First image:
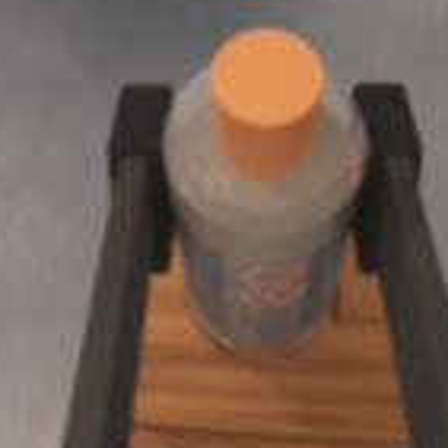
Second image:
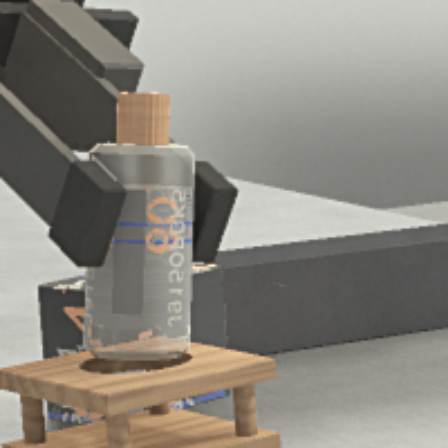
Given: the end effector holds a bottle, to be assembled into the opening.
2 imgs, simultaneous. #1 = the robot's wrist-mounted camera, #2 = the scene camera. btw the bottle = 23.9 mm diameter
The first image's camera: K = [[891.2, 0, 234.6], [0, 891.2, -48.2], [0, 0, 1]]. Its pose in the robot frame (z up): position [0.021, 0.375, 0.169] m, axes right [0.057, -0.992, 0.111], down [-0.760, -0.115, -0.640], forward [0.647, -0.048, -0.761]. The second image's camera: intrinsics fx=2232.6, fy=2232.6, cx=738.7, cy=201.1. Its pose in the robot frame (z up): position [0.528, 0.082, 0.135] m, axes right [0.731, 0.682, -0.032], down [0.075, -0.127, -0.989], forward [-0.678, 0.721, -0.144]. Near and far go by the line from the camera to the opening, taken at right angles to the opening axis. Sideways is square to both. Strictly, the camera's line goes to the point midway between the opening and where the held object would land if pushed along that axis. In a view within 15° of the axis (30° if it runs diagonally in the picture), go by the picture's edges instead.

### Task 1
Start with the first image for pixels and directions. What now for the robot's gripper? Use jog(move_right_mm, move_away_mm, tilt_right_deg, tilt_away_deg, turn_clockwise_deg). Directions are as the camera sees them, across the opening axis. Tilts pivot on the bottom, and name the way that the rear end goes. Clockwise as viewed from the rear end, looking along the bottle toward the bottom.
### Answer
jog(0.4, 0.3, 6, 3, 0)

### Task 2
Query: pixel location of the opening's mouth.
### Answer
(262, 281)

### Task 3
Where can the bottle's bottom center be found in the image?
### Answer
(260, 279)

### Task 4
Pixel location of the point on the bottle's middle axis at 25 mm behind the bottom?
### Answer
(262, 215)

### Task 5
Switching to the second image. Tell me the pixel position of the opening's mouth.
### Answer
(136, 361)

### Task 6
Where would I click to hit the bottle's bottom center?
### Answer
(136, 355)

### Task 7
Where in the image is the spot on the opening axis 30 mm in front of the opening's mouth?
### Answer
(126, 235)

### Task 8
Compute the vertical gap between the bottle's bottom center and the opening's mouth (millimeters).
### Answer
1.4

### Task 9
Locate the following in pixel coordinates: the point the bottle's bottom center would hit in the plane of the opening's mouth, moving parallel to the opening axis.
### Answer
(137, 361)

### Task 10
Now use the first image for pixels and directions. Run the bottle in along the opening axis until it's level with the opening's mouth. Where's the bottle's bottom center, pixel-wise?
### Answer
(259, 282)

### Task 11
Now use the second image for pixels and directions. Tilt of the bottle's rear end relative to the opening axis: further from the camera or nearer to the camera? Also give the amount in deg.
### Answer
4° further

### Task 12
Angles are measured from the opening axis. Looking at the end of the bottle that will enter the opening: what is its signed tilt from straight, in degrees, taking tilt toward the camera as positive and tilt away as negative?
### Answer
4°
